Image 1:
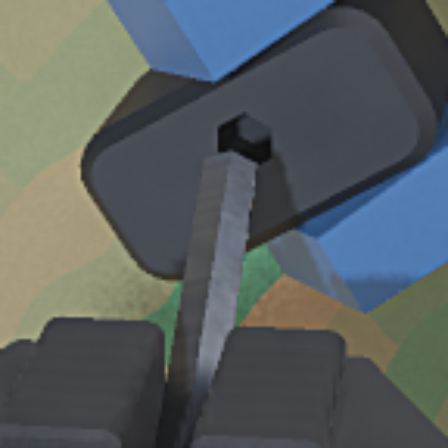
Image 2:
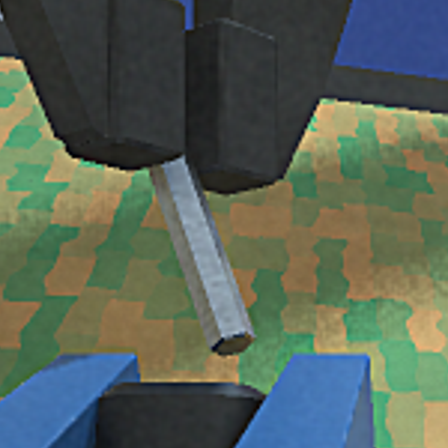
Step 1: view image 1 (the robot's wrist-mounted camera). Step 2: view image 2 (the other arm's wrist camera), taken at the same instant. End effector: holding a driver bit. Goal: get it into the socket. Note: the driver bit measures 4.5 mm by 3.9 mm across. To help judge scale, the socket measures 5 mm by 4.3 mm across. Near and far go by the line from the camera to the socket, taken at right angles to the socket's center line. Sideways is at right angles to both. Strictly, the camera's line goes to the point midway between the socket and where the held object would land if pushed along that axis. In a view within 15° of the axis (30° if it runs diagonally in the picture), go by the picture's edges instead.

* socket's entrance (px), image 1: (245,142)
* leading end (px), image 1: (230,168)
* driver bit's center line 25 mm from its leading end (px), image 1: (186,441)
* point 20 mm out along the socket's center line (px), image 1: (184,246)
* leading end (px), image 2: (233,346)
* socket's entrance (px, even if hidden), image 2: (230,404)
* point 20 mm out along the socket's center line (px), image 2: (241,202)
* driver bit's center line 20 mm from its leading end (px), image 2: (174,175)
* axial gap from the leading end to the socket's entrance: 5.6 mm
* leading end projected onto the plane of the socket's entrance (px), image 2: (230,404)
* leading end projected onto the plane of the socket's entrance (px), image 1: (245,142)
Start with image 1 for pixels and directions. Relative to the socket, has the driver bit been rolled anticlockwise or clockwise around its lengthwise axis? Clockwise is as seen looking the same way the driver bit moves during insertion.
clockwise
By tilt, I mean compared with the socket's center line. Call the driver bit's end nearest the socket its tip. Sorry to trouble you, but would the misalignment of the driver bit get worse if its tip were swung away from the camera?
No
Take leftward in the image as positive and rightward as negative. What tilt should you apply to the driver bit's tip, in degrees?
-15°
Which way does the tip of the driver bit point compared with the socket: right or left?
Left
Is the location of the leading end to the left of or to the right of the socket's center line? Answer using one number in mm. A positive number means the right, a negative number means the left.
0.0
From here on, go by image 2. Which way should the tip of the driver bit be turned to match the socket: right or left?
Left
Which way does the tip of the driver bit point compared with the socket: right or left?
Right
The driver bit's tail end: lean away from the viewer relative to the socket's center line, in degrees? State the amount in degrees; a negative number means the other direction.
+16
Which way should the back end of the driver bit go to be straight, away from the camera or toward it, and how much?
Toward the camera, 16 degrees.
